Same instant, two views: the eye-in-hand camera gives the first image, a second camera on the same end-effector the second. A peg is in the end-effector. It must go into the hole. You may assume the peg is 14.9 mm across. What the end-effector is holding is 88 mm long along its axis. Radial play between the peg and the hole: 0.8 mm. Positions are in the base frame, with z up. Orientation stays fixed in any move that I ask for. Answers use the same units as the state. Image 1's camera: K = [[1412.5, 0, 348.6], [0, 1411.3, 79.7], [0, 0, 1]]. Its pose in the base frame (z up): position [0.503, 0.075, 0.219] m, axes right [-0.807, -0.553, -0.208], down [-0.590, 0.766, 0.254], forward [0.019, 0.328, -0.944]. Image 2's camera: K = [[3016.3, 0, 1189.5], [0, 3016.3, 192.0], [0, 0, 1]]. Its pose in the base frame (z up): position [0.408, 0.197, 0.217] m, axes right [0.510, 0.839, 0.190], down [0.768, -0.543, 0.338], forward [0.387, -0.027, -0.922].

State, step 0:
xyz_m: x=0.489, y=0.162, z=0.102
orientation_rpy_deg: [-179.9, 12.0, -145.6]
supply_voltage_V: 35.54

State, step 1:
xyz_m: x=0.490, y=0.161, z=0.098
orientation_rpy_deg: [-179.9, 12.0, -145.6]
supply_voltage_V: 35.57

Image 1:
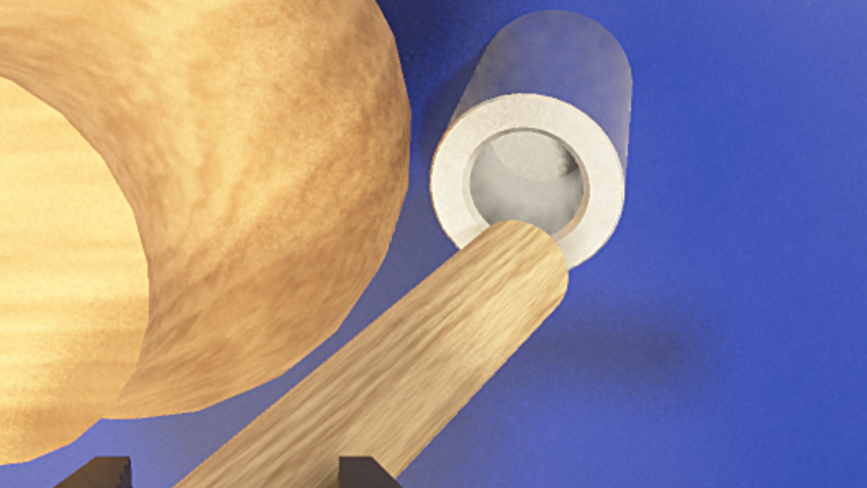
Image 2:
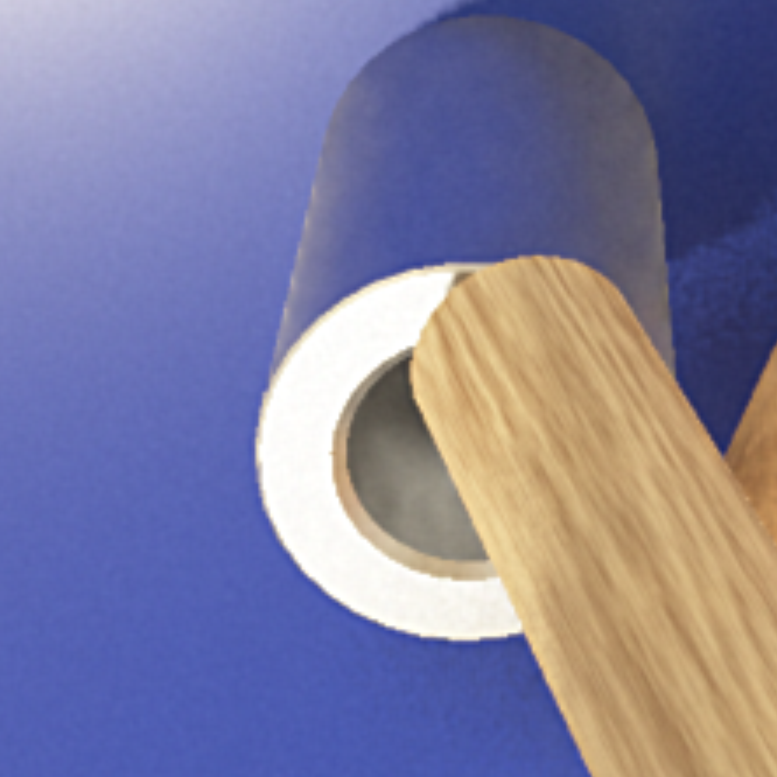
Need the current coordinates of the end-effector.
x=0.490, y=0.161, z=0.098
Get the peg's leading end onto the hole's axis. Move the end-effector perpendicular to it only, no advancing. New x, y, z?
x=0.496, y=0.152, z=0.098
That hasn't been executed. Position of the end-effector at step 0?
x=0.489, y=0.162, z=0.102
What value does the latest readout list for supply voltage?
35.57 V
